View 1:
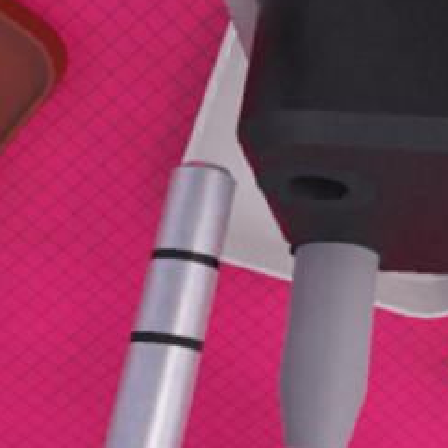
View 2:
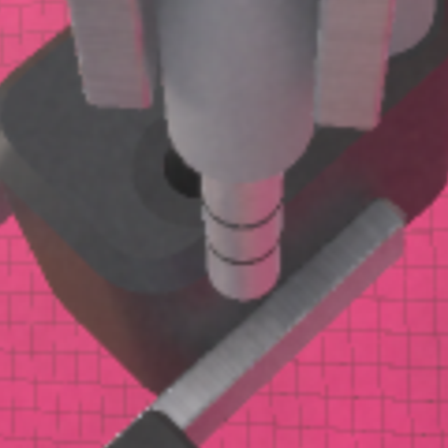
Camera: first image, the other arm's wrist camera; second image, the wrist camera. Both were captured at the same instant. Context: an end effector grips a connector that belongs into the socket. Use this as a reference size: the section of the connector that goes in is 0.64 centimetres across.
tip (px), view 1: (206, 168)
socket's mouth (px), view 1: (316, 188)
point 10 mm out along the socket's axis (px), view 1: (304, 282)
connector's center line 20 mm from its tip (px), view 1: (158, 377)
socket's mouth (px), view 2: (200, 164)
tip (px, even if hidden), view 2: (243, 270)
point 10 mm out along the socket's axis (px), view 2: (189, 115)
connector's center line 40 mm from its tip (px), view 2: (239, 49)
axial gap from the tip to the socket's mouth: 0 mm
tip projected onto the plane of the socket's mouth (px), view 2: (244, 271)
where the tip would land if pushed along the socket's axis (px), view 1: (207, 166)
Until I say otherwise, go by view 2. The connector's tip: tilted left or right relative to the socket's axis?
left
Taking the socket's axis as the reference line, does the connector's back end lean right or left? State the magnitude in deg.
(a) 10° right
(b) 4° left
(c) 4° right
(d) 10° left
c
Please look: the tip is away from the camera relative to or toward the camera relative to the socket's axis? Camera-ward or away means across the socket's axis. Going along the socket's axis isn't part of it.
toward
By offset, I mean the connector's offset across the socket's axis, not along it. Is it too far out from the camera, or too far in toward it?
Too far in toward the camera, 11 mm.
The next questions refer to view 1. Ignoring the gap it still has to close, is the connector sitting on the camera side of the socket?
Yes
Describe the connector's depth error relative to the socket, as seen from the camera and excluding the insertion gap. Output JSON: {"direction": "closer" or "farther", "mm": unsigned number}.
{"direction": "closer", "mm": 2}
